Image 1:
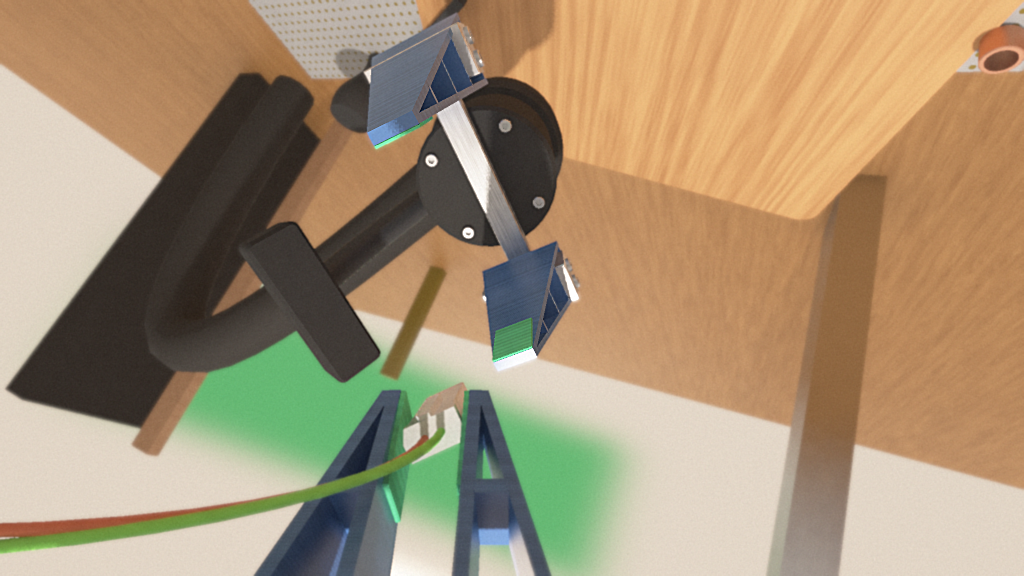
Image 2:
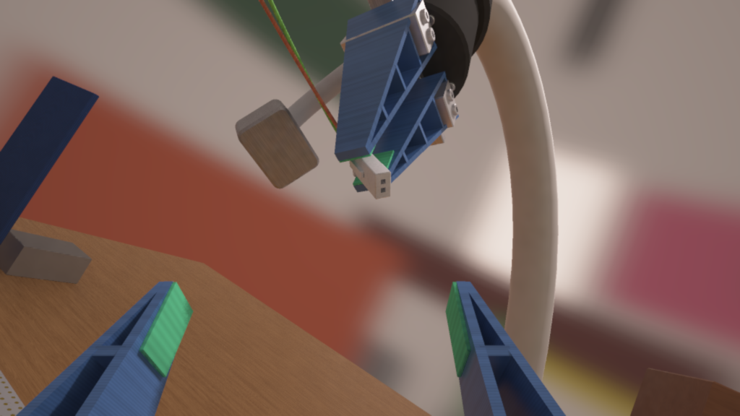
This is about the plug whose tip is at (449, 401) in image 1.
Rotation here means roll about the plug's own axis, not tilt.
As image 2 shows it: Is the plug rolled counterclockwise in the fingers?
no

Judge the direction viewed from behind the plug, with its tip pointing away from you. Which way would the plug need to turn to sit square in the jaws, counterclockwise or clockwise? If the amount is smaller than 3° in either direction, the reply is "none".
clockwise

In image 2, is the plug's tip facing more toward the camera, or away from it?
toward
